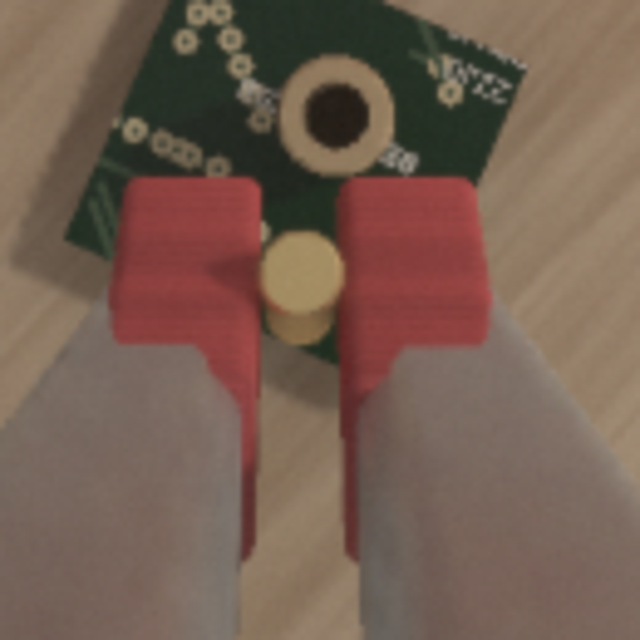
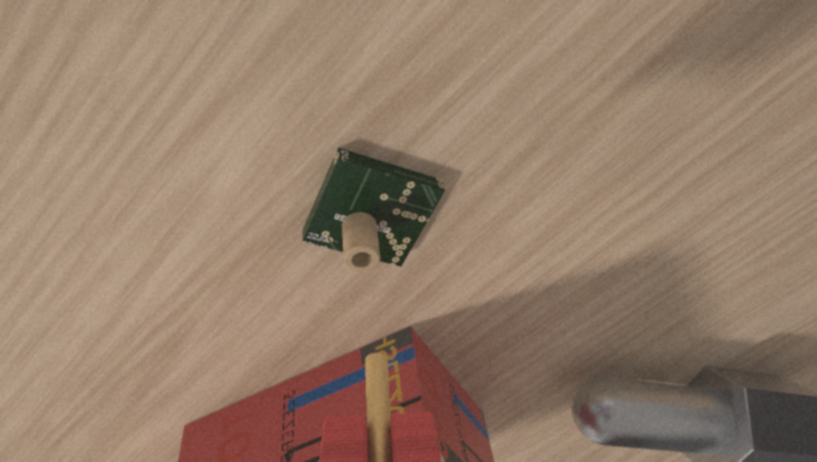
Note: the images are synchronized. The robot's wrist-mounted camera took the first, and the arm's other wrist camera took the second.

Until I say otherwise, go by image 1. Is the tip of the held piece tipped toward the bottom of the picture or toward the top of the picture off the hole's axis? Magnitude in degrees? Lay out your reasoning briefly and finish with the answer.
Tip at (299, 309)
30 mm back along its center line: (299, 276)
If it were straight, that would be at (275, 342)
The difference has a component of 65.5 px toward the top of the picture
At about 20.49 px/mm, that's 65.5 / 20.49 = 3.2 mm
Its back end leans asin(3.2 / 30) = 6° that way, so its tip points toward the bottom of the picture
Answer: 6° down

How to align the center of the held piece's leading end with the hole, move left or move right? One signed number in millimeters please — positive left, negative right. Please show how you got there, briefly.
Tip at (299, 309), hole at (334, 115)
Gap along the axis ≈ 42.3 mm
Pushed straight in, it lands at (322, 280)
Its miss has a component of 13.3 px left
Scale that way ≈ 12.69 px/mm
Offset = 13.3 / 12.69 = 1.0 mm
Answer: -1.0

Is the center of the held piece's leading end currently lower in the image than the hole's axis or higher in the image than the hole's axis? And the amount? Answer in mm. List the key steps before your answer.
Tip at (299, 309), hole at (334, 115)
Gap along the axis ≈ 42.3 mm
Pushed straight in, it lands at (322, 280)
Its miss has a component of 164.7 px toward the bottom of the picture
Scale that way ≈ 12.98 px/mm
Offset = 164.7 / 12.98 = 12.7 mm
Answer: 12.7 mm lower

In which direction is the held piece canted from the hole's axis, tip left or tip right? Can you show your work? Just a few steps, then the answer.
Tip at (299, 309)
30 mm back along its center line: (299, 276)
If it were straight, that would be at (275, 342)
The difference has a component of 24.7 px right
At about 19.84 px/mm, that's 24.7 / 19.84 = 1.2 mm
Its back end leans asin(1.2 / 30) = 2° that way, so its tip points left
Answer: Left
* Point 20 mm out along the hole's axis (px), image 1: (326, 109)
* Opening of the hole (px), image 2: (362, 260)
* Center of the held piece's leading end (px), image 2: (376, 358)
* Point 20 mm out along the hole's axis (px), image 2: (366, 317)
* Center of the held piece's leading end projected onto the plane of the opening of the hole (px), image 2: (364, 221)
